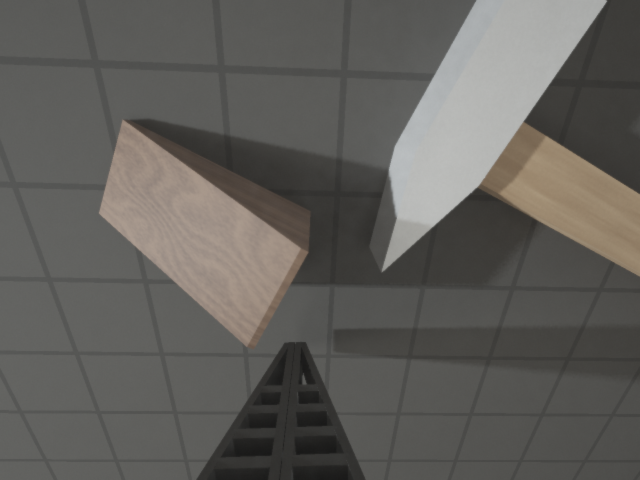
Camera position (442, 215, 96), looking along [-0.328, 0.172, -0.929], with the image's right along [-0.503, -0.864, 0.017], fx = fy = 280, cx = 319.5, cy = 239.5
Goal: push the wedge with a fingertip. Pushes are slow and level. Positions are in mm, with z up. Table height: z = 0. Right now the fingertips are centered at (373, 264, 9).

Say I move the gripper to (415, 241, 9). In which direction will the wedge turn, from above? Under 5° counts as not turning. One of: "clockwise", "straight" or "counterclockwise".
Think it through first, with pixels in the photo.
The push goes from (296, 354) to (288, 245).
In the photo, it goes mostly up.
The center of mass is at (222, 234). Projected to the push's height, it's at (225, 230).
The push's line passes right of the center of mass.
Pushing up, right of the center of mass, turns it counterclockwise.
Answer: counterclockwise

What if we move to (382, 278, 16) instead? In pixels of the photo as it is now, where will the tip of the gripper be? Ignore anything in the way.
(250, 368)

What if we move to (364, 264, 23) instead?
(307, 400)

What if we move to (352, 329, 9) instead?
(202, 441)
